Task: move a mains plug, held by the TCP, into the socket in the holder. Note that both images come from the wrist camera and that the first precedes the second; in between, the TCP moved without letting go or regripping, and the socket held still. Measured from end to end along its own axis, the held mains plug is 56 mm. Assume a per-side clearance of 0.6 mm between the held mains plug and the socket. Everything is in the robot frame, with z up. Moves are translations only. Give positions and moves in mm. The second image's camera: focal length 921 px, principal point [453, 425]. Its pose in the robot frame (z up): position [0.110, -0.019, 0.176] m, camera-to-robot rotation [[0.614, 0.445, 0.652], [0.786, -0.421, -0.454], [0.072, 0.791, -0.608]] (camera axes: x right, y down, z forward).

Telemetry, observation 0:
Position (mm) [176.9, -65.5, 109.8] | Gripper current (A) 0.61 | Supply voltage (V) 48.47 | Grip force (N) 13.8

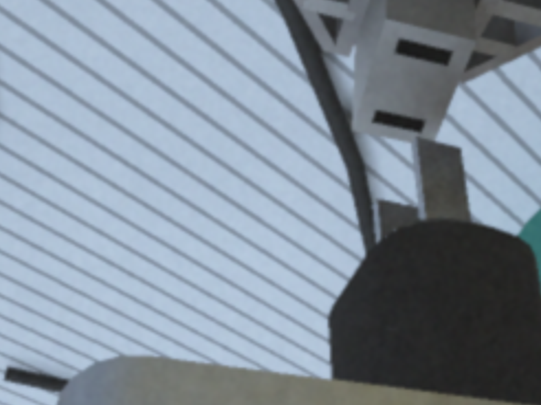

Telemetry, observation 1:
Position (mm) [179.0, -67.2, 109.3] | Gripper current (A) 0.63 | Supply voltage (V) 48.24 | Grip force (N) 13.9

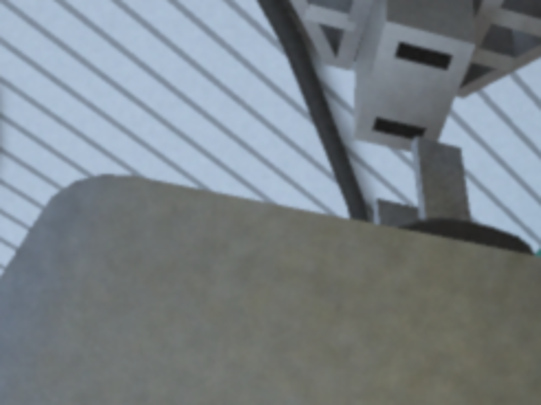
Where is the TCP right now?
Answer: [179.0, -67.2, 109.3]
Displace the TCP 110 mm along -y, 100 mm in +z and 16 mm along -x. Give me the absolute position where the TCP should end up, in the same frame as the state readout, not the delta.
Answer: [163.0, -177.2, 209.3]
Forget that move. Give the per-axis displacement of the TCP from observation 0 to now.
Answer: [2.1, -1.7, -0.5]
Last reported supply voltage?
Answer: 48.24 V
